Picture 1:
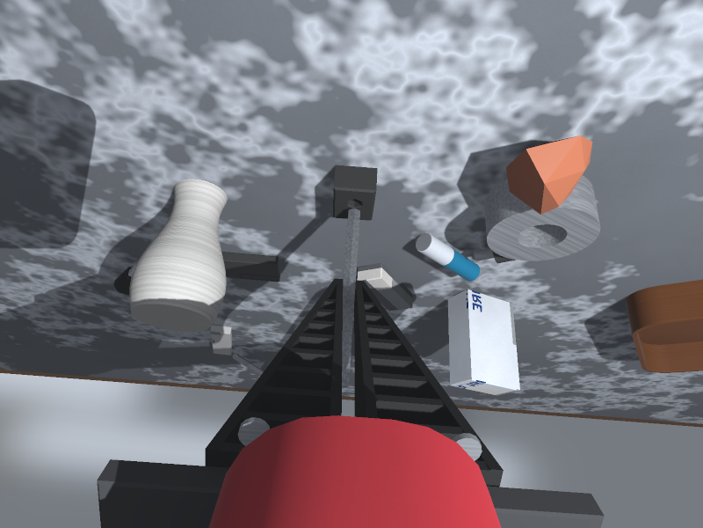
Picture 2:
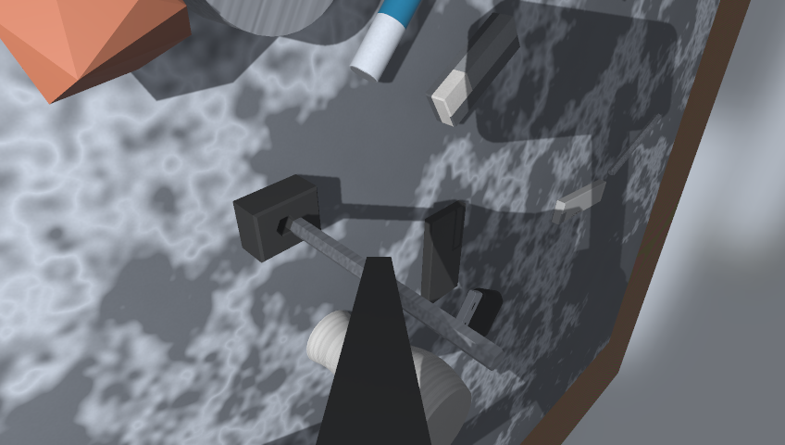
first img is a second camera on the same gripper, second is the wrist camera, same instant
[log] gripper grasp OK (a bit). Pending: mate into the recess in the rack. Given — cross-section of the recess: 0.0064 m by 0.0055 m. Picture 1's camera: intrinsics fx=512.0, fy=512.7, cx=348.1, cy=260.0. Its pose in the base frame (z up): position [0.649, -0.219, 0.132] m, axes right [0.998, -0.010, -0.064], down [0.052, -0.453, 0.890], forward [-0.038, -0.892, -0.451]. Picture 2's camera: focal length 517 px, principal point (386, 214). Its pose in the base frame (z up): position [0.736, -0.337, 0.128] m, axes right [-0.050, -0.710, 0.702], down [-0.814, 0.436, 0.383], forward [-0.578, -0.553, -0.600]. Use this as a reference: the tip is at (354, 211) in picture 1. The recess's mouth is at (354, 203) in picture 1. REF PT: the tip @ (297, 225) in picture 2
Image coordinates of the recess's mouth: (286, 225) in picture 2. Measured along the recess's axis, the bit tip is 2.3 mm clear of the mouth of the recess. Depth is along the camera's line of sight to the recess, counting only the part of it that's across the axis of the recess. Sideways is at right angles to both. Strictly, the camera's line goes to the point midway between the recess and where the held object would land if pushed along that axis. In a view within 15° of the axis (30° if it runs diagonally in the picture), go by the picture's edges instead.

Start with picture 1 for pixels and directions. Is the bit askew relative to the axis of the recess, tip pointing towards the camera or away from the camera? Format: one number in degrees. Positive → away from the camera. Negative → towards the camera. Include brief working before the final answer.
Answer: Tip at (354, 211)
50 mm back along its center line: (346, 321)
If it were straight, that would be at (346, 322)
The difference has a component of 0.2 px towards the camera
At about 0.9 px/mm, that's 0.2 / 0.9 = 0.2 mm
Its back end leans asin(0.2 / 50) = 0° that way
Final answer: 0

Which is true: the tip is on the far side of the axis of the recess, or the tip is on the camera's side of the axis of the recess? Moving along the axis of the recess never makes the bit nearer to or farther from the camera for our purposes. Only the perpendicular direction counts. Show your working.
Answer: Picture 1: tip at (354, 211), recess at (354, 203)
Picture 2: tip at (297, 225), recess at (286, 225)
Let g be the gap along the axis, d the offset away from picture 1's camera, and s the offset to the right in picture 1
s ≈ 0.1 mm
In picture 1 it looks 3.2 mm out along the axis: 0.84 g + 0.55 d = 3.2
In picture 2 it looks -2.0 mm across the axis (down is positive): -0.8 d - 0.6 s = -2.0
Solving: g = 2.2 mm, d = 2.4 mm
Final answer: far side

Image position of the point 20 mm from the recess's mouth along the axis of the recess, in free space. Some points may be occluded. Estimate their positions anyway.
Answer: (351, 245)

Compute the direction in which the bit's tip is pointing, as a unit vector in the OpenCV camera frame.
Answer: [0.07, -0.89, 0.45]

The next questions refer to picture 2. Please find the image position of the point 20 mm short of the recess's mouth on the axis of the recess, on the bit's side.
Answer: (327, 253)

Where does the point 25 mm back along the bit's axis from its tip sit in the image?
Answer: (350, 261)

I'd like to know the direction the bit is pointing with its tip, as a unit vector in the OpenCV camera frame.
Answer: [-0.70, -0.39, 0.60]

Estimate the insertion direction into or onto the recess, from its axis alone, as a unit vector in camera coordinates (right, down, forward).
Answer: [-0.70, -0.38, 0.60]

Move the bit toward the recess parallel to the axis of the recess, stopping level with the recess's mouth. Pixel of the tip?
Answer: (292, 222)

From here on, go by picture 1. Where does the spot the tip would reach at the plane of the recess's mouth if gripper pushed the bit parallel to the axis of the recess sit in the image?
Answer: (354, 206)

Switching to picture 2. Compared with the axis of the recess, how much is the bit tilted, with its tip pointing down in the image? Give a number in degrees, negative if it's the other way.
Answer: 0
